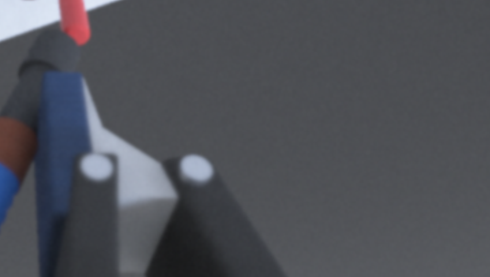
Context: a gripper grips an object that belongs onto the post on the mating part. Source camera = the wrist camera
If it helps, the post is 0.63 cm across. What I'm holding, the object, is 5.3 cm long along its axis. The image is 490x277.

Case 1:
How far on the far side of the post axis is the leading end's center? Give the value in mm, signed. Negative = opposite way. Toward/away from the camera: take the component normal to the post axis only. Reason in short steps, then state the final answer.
Leading end at (57, 48), post at (76, 37)
Gap along the axis ≈ 2.0 mm
Pushed straight on, it lands at (57, 42)
Its miss has a component of 2.7 px away from the camera
Scale that way ≈ 3.38 px/mm
Offset = 2.7 / 3.38 = 0.8 mm
Answer: 0.8
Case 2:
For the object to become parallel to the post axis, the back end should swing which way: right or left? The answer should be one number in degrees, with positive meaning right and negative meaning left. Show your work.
Leading end at (57, 48)
30 mm back along its center line: (9, 142)
If it were straight, that would be at (68, 151)
The difference has a component of 57.2 px left
At about 5.28 px/mm, that's 57.2 / 5.28 = 10.8 mm
Its back end leans asin(10.8 / 30) = 21° that way, so its leading end points right
Answer: 21
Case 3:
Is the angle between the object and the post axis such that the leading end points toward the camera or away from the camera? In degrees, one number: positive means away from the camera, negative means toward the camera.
4
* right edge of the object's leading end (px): (80, 50)
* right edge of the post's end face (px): (86, 35)
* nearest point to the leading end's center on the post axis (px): (77, 42)
